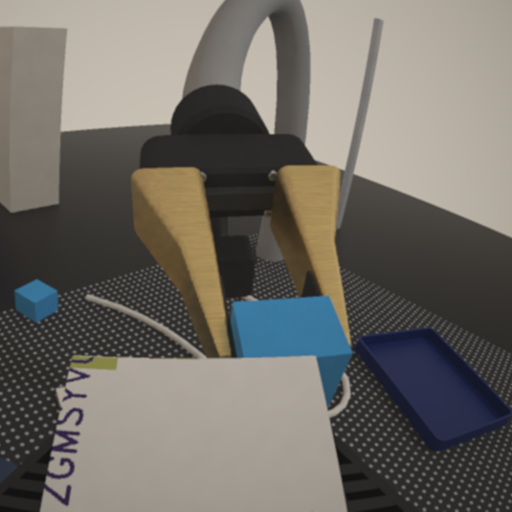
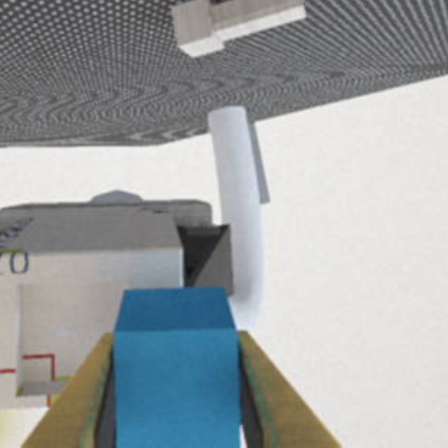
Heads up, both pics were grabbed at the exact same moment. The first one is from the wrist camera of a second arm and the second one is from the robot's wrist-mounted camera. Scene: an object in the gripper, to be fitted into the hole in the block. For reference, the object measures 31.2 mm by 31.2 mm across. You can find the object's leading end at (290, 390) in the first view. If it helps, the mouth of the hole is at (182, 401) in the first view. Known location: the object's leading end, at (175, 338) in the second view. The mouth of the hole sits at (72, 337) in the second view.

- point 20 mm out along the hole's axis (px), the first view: (183, 348)
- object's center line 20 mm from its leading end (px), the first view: (277, 340)
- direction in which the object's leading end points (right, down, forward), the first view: [0.08, 0.58, -0.81]
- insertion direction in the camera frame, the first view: [0.00, 0.58, -0.81]
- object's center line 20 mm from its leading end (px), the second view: (176, 382)
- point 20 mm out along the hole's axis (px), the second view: (60, 382)
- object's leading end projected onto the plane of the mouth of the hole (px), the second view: (174, 332)
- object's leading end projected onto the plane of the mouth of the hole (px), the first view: (292, 398)
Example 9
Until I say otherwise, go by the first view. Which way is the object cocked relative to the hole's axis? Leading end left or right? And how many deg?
right, 5°
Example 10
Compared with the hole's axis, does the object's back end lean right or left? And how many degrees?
left, 5°
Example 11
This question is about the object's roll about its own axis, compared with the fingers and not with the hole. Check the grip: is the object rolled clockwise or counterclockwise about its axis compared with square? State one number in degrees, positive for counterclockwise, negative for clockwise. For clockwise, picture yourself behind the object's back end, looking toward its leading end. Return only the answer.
1
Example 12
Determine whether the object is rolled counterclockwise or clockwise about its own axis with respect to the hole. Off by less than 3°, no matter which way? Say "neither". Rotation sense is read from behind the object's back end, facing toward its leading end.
neither
